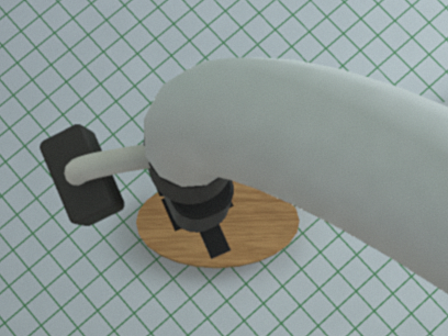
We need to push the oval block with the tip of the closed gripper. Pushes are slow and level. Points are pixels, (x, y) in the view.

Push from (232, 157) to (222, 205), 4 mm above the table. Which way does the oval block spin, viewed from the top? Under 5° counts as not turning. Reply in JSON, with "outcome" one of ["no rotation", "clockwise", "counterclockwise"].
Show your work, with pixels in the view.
In the view, it goes mostly down.
The center of mass is at (217, 222).
The push's line passes through the center of mass.
Pushing down, through the center of mass, slides it with almost no turn.
Answer: {"outcome": "no rotation"}
